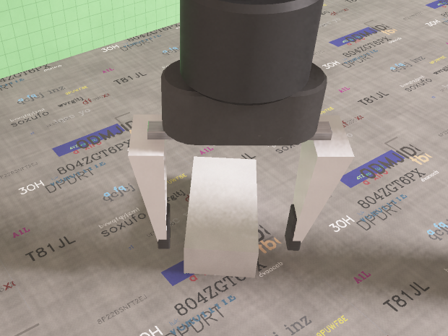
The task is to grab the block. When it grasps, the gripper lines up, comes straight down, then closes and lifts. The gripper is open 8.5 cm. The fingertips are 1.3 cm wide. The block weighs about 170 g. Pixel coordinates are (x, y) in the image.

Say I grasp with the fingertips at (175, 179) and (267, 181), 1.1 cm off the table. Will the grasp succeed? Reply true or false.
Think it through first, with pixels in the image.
Way in: clear.
The fingers overlap it by 1.9 cm from their tips.
Width at the pads: 5.6 cm
Once gripped, the pads press on it head-on.
Weight: about 170 g
Center of mass: (222, 212), 4.7 cm horizontally from the middle of where it's gripped
The pads can hold that.
Answer: true
